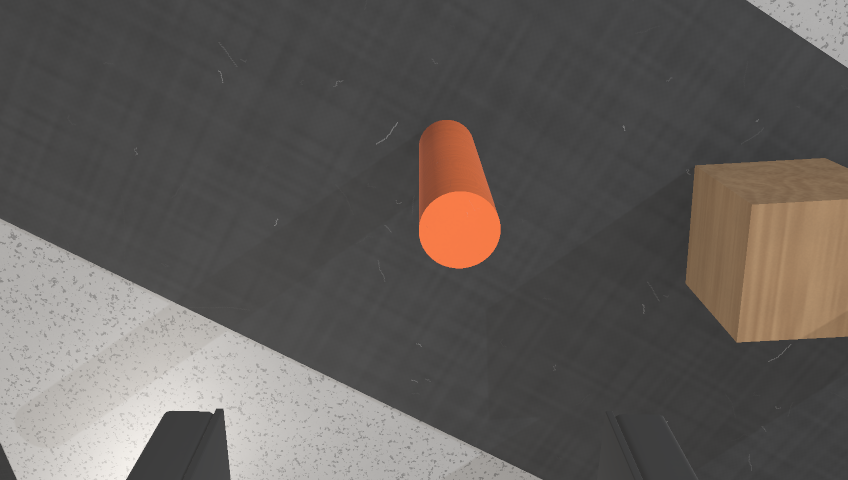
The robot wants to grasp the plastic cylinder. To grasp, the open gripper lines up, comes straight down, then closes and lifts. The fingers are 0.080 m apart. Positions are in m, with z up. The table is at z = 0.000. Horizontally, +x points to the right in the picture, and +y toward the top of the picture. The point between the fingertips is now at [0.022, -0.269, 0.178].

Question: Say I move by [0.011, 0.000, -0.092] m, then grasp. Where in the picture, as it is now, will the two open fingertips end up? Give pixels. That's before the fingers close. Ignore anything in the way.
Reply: [329, 279] and [566, 281]

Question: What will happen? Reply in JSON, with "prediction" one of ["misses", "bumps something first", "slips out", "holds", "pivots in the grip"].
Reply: {"prediction": "misses"}

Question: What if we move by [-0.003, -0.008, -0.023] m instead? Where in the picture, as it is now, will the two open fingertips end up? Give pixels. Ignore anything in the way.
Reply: [241, 421] and [560, 423]

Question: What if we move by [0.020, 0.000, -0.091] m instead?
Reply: [355, 281] and [593, 283]
